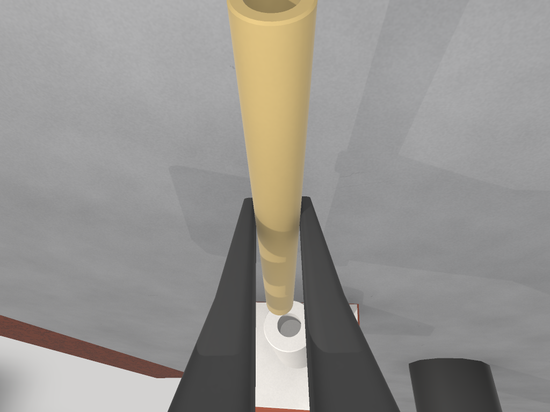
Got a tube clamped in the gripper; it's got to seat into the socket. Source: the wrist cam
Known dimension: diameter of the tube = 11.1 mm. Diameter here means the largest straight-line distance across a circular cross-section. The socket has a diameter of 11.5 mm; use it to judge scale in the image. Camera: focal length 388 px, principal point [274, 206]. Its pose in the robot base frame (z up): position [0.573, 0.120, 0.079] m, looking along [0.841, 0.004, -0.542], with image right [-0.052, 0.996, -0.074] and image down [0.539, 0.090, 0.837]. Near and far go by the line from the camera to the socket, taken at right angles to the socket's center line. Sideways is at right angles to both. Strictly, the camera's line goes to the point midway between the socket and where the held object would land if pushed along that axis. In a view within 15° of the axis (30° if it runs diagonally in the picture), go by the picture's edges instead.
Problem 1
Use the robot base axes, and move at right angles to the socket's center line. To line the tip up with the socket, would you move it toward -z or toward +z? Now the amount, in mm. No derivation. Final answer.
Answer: 0.0 mm
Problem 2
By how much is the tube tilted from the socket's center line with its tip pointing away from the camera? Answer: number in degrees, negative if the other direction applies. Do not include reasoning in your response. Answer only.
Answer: +6
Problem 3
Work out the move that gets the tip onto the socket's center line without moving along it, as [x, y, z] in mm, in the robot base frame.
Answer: [0.0, -0.1, 0.0]
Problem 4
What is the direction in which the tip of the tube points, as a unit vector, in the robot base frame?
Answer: [1.00, 0.07, -0.05]
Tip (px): [279, 301]
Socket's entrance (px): [289, 324]
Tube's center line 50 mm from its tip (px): [278, 254]
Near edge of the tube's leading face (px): [284, 314]
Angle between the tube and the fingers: 90°
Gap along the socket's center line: 32.5 mm
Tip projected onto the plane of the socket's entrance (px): [289, 324]
